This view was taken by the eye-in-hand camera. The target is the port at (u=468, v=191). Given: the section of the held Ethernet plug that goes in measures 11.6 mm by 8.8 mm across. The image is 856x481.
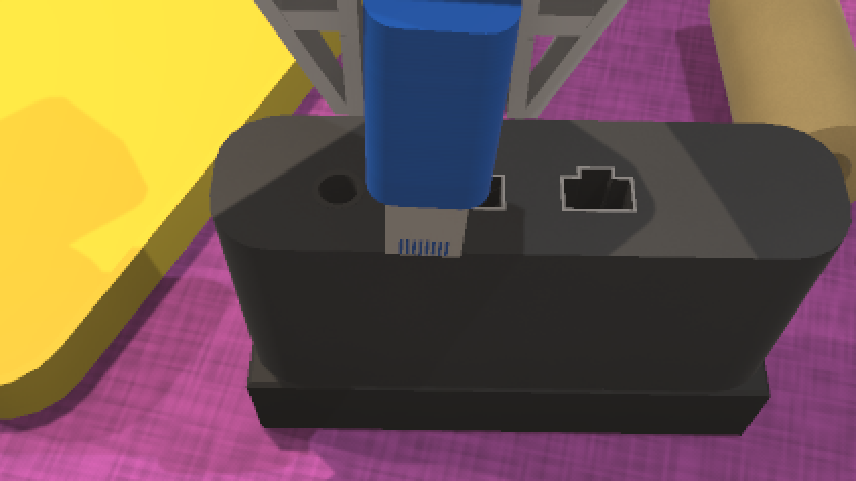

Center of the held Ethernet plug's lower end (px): (423, 237)
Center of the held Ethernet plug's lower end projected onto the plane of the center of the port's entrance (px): (423, 296)
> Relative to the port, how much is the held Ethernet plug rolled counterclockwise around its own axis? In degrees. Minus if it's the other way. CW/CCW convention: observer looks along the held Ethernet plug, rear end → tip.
0
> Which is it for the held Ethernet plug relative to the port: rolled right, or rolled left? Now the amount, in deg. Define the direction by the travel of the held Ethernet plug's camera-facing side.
0°
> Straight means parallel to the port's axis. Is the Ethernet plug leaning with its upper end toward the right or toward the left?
Its upper end is leaning toward the right.
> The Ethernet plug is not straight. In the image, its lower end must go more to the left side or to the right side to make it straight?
right
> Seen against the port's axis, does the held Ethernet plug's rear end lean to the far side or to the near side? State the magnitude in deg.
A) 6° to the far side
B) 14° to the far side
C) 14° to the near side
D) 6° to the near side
D
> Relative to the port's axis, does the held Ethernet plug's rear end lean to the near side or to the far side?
Near side
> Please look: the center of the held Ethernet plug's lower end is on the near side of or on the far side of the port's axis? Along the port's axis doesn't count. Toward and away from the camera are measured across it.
Near side
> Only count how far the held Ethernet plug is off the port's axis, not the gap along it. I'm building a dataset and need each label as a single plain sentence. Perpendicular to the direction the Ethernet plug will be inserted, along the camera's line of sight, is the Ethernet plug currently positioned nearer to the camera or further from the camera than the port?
It is positioned nearer to the camera.
